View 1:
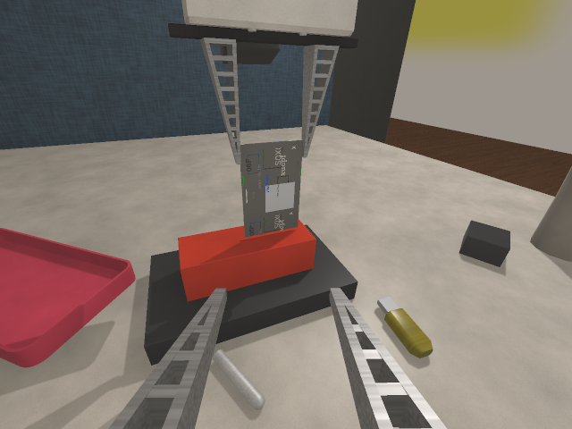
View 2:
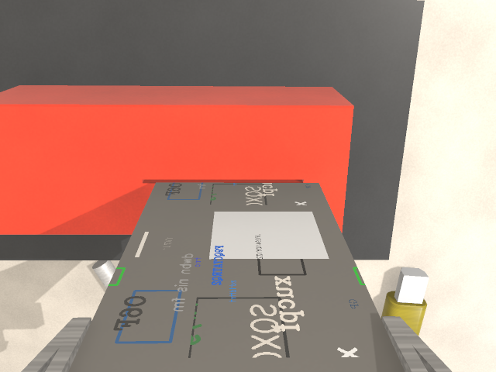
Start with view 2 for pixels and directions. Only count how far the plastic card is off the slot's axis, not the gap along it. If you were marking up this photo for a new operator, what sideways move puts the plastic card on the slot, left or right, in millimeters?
Left, 5 mm
